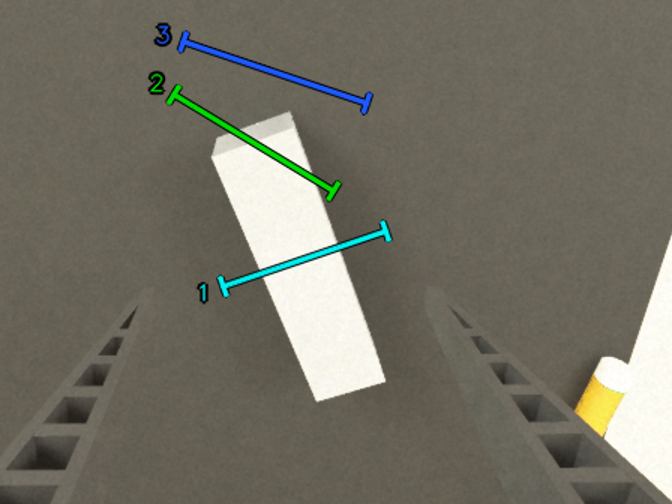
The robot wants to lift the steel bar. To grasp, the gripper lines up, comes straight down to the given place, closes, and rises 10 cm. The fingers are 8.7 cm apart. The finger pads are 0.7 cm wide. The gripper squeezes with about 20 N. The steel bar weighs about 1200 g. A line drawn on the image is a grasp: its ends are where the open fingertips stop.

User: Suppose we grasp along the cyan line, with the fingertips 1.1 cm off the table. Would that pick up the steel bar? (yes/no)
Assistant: yes
